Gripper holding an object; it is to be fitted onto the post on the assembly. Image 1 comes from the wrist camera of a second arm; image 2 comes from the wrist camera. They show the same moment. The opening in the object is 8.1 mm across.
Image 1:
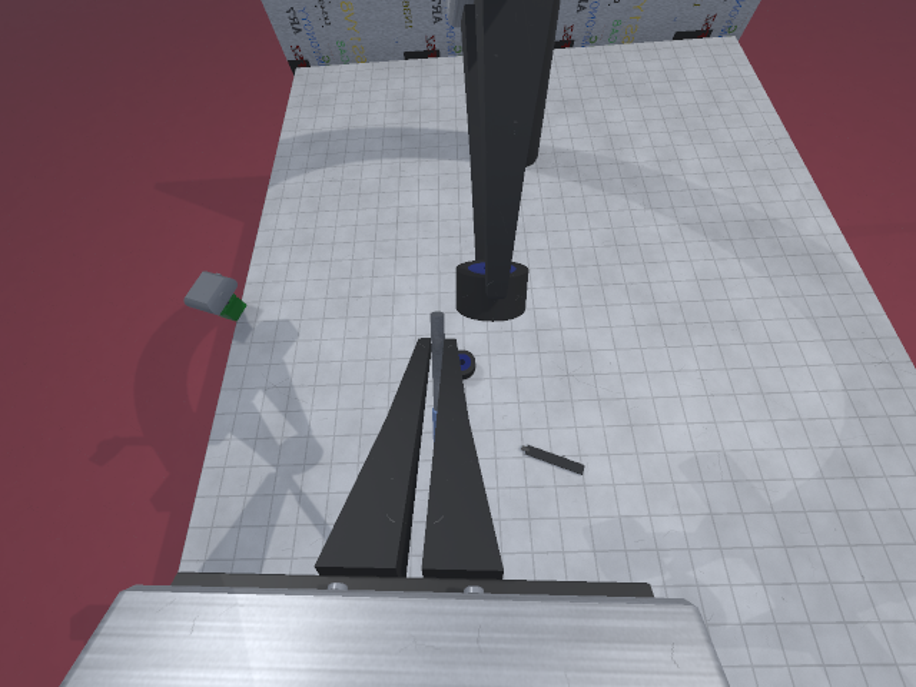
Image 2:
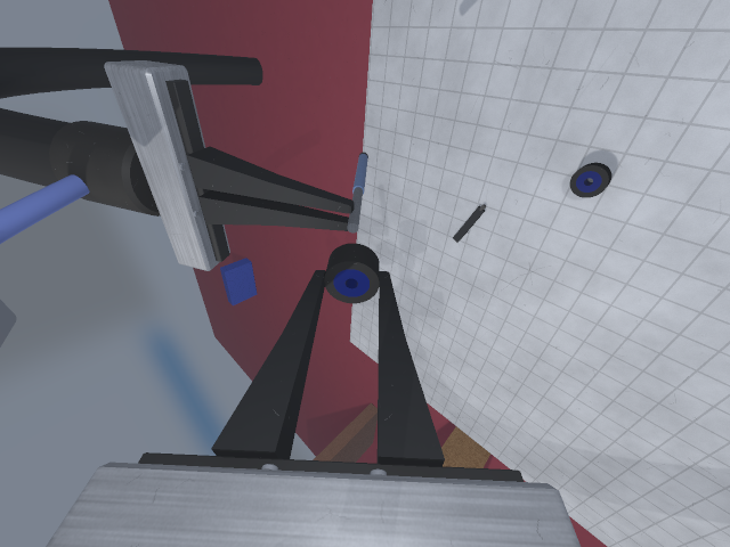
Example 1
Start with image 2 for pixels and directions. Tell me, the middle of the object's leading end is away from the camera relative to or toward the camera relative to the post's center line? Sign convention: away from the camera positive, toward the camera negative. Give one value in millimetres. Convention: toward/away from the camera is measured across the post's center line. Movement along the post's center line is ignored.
26
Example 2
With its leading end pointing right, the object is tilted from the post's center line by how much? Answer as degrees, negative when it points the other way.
0
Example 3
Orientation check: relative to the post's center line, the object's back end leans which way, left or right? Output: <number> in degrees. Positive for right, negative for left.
0
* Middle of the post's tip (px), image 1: [437, 313]
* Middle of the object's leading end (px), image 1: [490, 309]
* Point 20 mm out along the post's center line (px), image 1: [436, 274]
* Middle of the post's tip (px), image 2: [352, 228]
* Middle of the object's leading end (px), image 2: [354, 263]
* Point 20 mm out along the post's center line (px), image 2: [350, 245]
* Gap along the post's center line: 2 mm
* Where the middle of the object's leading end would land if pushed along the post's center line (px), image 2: [354, 262]
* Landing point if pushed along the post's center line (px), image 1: [490, 312]
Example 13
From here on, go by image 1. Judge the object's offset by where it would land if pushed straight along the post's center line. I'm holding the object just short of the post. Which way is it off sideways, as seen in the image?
Right.
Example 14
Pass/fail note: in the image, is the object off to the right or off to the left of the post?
Off to the right
